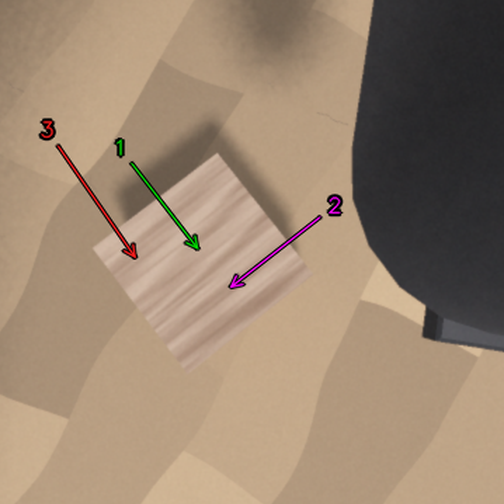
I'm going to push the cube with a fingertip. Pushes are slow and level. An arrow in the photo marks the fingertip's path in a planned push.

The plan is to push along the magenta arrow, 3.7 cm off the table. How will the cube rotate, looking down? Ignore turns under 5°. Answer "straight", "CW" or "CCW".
CW
